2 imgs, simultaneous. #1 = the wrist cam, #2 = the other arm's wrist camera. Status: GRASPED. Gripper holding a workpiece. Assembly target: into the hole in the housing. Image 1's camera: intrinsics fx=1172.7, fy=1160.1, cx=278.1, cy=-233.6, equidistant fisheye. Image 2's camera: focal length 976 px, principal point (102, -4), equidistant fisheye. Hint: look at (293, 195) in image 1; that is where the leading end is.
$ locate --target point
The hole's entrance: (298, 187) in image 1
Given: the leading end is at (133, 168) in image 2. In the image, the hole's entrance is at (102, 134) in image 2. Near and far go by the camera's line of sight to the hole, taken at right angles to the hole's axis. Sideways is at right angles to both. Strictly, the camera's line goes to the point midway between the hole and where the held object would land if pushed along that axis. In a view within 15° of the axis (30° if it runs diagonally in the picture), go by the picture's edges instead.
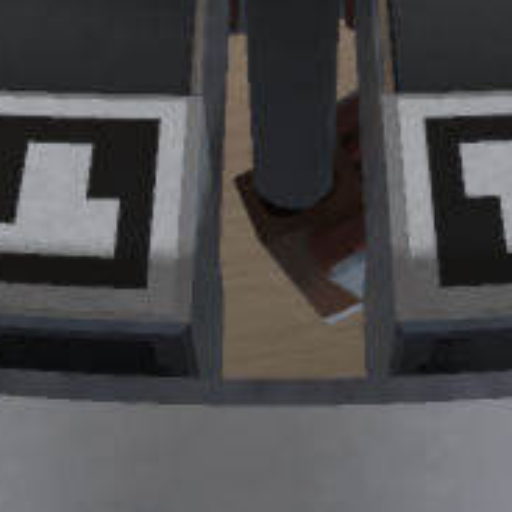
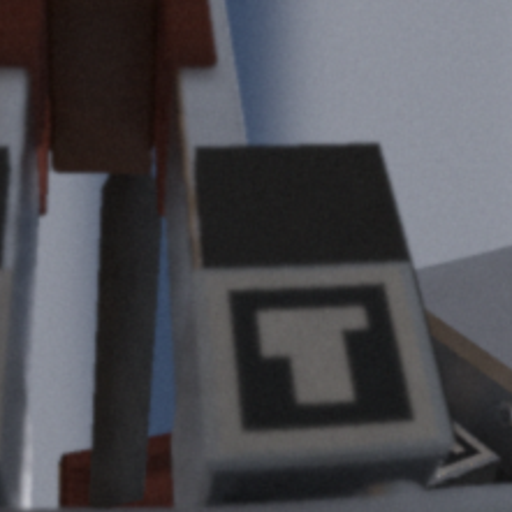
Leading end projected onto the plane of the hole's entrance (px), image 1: (304, 212)
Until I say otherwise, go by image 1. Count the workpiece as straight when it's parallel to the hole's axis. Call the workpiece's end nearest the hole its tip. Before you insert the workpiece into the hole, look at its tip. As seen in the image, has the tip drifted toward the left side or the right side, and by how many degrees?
The left side, 17 degrees
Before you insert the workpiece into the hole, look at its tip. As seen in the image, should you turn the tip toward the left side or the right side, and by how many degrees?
The right side, 17 degrees
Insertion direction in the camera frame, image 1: [0.27, 0.69, 0.68]
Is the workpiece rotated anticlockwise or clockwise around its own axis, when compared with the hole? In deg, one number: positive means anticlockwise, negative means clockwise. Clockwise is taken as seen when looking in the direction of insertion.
-26
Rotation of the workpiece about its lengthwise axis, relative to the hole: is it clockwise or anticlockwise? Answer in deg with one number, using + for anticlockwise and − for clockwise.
-26
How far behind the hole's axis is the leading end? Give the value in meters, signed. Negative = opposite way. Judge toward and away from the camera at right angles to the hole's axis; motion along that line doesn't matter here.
-0.0040
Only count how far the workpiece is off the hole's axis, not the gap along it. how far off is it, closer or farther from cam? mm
closer, 4.0 mm
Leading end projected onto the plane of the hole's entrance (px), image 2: (133, 130)
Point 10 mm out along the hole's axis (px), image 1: (279, 158)
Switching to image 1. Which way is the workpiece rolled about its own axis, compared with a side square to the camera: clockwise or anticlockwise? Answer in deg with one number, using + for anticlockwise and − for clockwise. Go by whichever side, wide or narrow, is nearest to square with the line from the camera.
-5
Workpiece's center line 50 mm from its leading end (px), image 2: (117, 465)
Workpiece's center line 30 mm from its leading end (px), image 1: (292, 62)
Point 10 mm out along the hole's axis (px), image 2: (102, 194)
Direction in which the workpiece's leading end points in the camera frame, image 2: [0.03, -0.98, -0.19]
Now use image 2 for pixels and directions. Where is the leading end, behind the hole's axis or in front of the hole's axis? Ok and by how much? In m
Behind, 0.0008 m
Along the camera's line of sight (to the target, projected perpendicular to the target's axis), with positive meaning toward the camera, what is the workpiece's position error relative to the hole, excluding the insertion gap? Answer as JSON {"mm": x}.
{"mm": -0.8}
